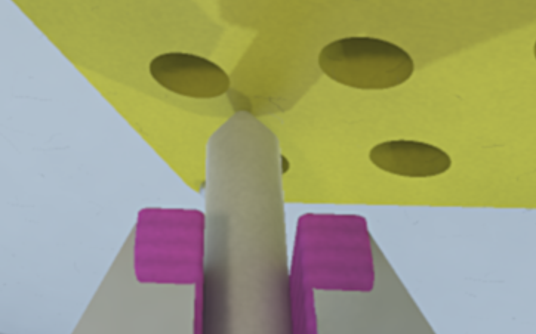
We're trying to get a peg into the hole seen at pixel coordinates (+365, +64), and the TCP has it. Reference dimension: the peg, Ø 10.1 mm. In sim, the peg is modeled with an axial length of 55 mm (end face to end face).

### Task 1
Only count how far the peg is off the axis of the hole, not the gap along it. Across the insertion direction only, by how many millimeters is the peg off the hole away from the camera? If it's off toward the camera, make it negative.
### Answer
+17.8 mm
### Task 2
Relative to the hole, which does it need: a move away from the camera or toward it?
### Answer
toward
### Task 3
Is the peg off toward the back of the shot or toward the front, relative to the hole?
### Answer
Toward the back
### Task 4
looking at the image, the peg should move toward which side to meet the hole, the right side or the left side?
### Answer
the right side
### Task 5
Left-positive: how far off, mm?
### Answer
14.2 mm
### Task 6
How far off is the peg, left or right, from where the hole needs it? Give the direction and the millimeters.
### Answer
14.2 mm left
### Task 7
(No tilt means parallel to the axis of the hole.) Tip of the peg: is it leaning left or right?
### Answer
Left.
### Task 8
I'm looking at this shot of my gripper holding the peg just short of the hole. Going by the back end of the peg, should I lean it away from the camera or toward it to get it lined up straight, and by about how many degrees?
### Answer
Away from the camera, 19°
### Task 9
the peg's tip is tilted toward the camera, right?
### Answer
no
